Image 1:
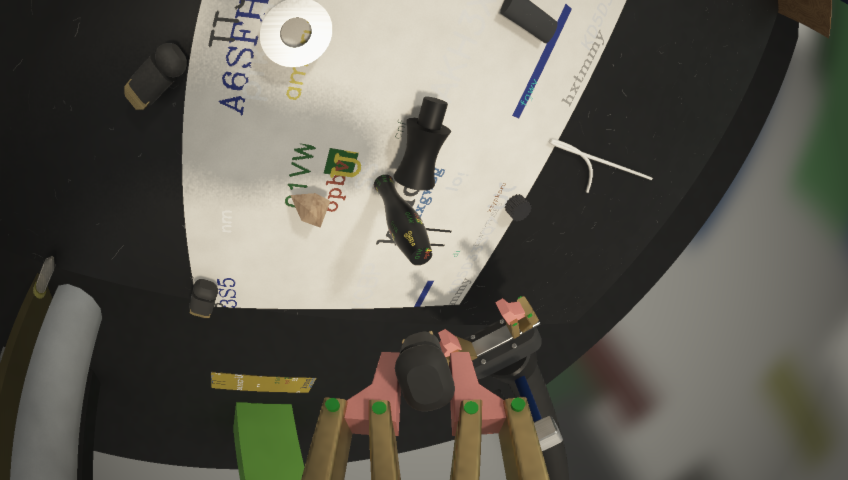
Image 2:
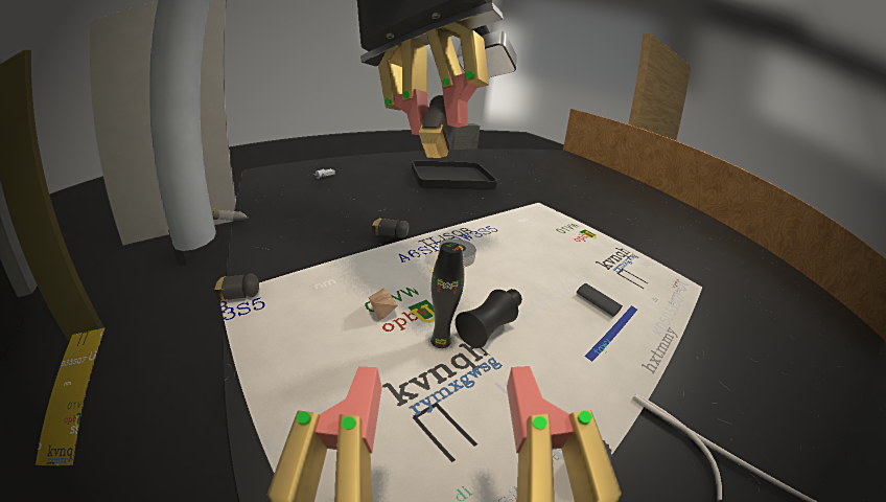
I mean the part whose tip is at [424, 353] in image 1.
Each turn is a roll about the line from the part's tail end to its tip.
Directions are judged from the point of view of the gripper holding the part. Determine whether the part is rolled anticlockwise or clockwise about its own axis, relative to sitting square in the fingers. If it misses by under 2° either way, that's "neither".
anticlockwise
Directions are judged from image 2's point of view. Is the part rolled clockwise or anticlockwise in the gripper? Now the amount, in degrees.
17° clockwise
